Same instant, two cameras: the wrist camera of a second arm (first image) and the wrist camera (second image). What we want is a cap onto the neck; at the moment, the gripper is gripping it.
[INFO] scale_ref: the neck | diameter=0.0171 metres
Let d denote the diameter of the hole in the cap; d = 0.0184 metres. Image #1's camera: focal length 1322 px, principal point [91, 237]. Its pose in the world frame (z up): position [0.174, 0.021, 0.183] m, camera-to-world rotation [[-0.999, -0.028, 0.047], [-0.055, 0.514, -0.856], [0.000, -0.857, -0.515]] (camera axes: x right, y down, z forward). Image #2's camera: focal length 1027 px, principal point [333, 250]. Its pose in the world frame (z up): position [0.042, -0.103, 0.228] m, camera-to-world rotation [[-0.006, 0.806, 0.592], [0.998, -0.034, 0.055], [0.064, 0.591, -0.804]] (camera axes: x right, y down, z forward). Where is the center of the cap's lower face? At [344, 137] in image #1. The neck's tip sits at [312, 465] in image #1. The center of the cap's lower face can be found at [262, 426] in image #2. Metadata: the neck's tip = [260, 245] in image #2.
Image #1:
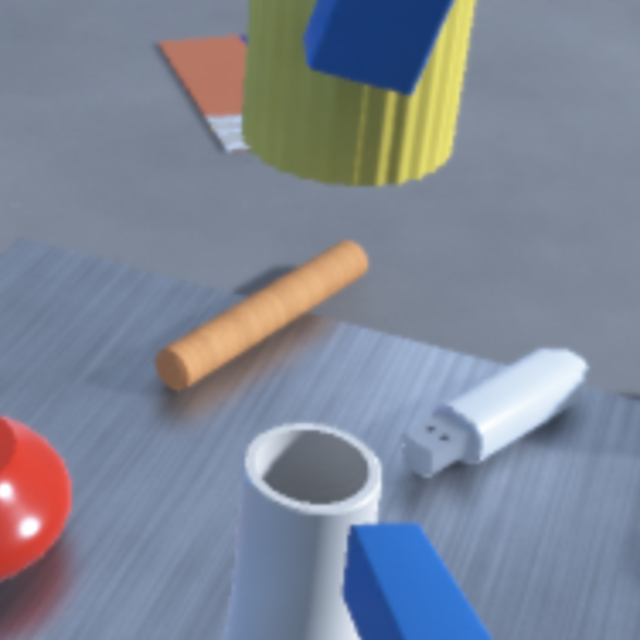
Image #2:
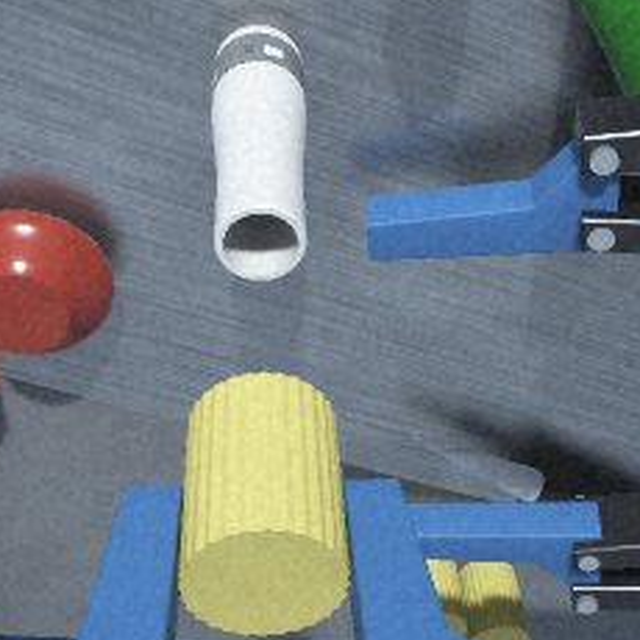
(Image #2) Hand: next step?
It's lined up and straight, so guide it straight on.
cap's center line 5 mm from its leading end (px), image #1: [349, 94]
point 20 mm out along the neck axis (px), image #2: [261, 314]
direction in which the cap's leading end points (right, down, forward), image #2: [-0.06, -0.59, 0.80]
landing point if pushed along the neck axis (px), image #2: [260, 246]
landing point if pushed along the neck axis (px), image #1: [308, 465]
